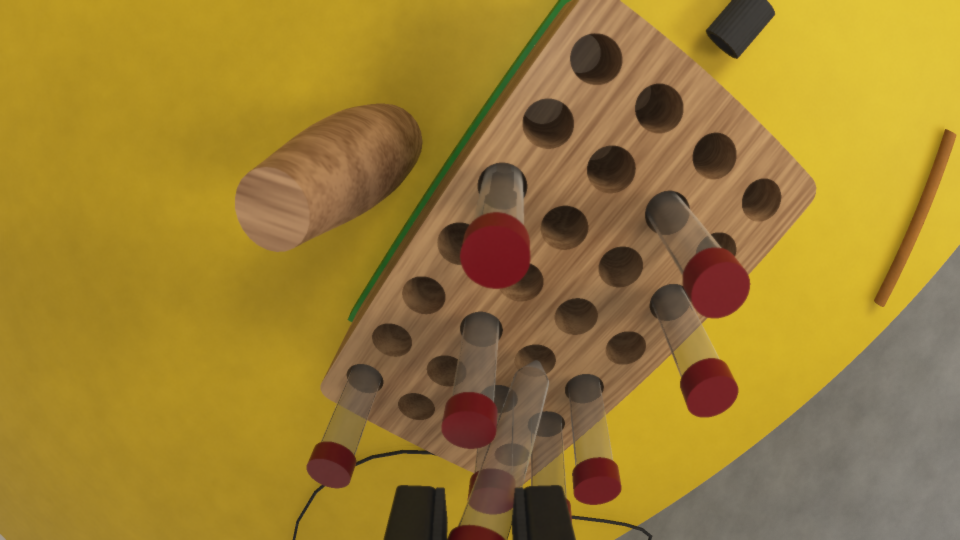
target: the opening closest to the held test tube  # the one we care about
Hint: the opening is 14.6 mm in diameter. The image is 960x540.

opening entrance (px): (535,361)
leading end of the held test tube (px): (536,363)
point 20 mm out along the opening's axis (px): (536,399)
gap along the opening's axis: 1 mm
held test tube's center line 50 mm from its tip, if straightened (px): (539,475)
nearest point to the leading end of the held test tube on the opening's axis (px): (535,363)
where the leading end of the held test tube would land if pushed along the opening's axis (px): (536,361)
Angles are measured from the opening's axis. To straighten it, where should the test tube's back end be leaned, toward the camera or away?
It should be leaned away from the camera.
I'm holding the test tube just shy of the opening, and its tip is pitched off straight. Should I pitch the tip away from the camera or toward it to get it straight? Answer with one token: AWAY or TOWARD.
TOWARD
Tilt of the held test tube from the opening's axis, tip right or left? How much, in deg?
right, 10°
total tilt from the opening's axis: 11°
